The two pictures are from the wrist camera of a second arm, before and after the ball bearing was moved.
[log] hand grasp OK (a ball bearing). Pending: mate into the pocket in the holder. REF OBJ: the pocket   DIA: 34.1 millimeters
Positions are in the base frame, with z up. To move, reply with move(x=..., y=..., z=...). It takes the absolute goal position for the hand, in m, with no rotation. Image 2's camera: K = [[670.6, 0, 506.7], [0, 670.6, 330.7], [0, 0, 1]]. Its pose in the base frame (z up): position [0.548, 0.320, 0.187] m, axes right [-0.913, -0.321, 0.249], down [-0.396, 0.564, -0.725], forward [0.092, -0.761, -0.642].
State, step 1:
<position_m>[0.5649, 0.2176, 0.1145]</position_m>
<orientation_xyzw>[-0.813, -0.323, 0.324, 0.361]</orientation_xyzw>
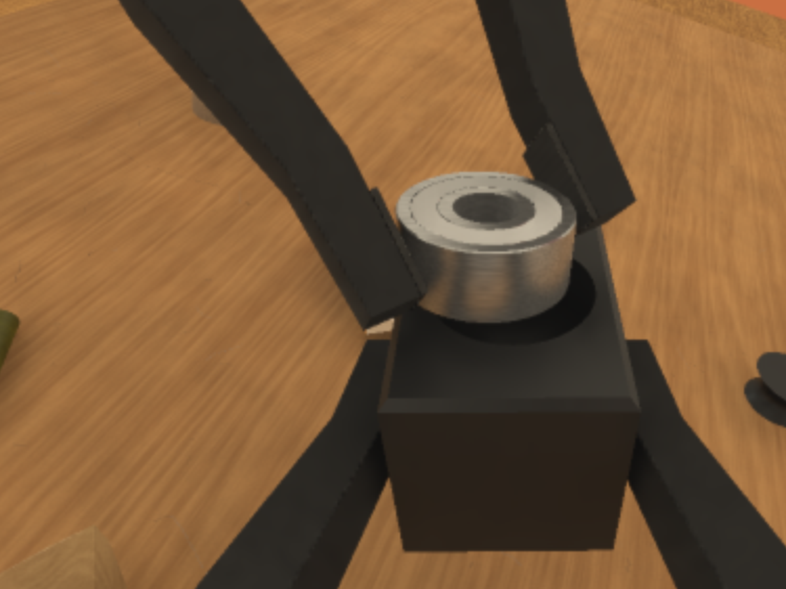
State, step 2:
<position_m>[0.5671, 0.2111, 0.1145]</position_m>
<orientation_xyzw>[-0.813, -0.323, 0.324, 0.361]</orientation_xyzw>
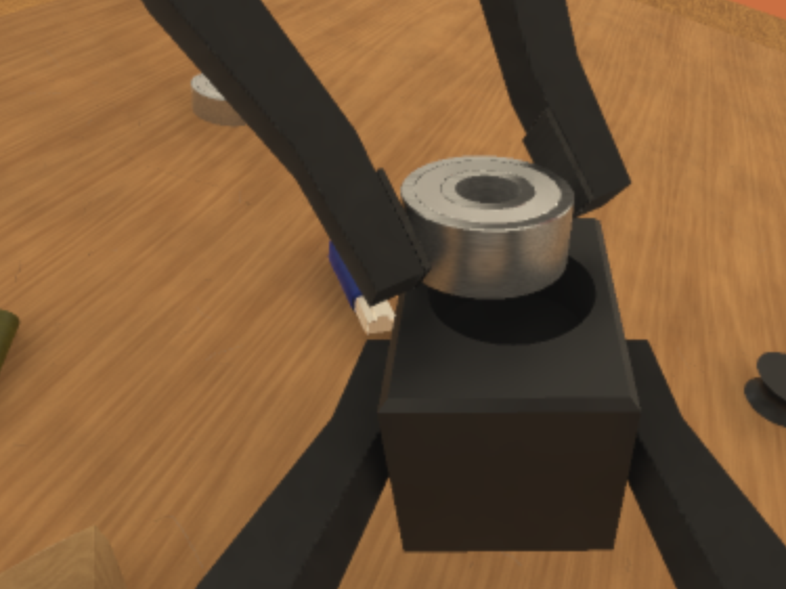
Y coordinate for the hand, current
0.2111

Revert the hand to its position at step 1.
move(x=0.5649, y=0.2176, z=0.1145)

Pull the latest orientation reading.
[-0.813, -0.323, 0.324, 0.361]
